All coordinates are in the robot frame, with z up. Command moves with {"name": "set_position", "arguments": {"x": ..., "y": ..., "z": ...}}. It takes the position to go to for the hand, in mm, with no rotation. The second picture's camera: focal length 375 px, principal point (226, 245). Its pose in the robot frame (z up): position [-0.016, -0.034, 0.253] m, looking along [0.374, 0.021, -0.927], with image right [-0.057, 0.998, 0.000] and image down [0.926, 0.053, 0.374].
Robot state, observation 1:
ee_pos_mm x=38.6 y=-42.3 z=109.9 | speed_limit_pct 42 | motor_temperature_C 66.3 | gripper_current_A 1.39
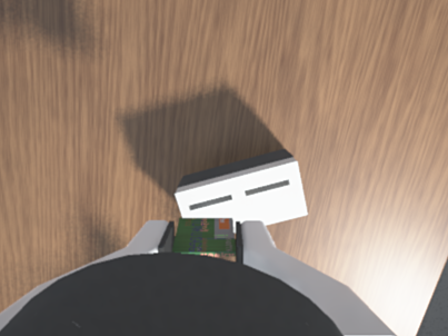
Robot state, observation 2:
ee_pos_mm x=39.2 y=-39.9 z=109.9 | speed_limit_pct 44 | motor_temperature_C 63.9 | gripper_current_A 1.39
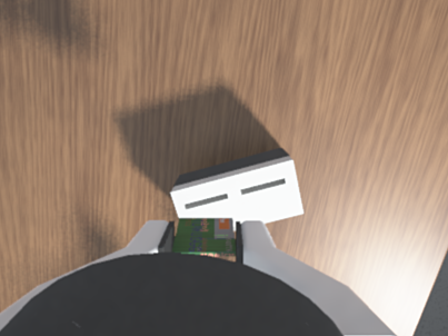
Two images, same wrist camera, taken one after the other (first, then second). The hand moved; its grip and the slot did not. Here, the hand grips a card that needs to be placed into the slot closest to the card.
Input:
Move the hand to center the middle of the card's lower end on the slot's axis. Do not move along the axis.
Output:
{"name": "set_position", "arguments": {"x": 42.7, "y": -42.0, "z": 109.9}}

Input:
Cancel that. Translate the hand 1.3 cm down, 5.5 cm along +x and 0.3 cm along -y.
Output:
{"name": "set_position", "arguments": {"x": 94.2, "y": -42.9, "z": 96.9}}
